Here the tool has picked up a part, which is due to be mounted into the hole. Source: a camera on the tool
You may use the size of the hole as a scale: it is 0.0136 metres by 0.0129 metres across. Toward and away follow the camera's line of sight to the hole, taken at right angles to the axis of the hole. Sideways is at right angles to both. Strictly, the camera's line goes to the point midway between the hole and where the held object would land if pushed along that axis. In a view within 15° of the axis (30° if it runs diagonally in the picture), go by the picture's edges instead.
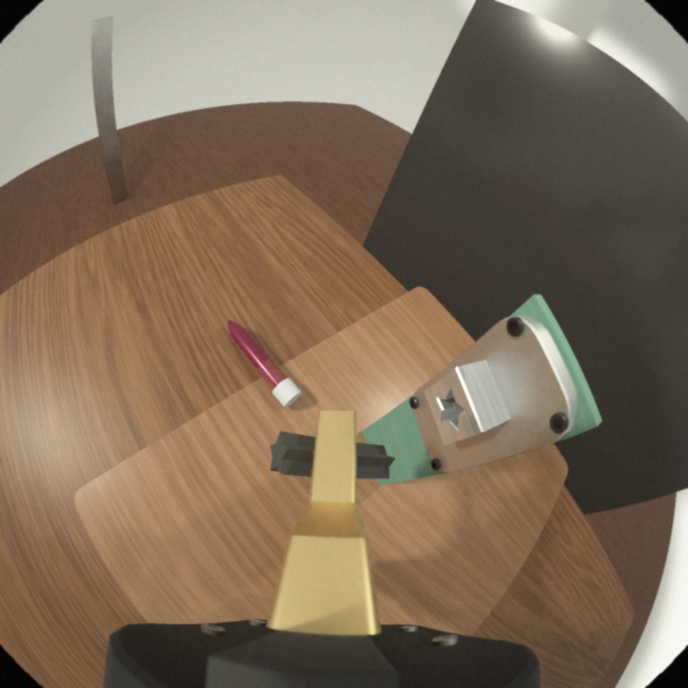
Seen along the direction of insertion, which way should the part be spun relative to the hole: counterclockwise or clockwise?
It should be spun clockwise.
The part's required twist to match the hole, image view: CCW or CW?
CW
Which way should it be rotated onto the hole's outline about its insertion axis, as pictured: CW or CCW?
CW
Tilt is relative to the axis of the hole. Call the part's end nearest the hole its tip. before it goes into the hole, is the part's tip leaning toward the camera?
no
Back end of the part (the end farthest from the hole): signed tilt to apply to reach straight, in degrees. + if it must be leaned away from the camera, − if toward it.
21.9°
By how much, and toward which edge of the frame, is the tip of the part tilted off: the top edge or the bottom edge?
15.8° toward the bottom edge
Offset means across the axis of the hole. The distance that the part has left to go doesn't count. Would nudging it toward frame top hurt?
No
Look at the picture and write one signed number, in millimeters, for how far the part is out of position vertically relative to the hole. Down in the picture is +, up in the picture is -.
+10 mm
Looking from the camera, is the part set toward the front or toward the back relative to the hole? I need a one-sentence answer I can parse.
It is set toward the back.
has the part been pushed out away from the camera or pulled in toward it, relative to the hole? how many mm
pushed out away from the camera, 16 mm
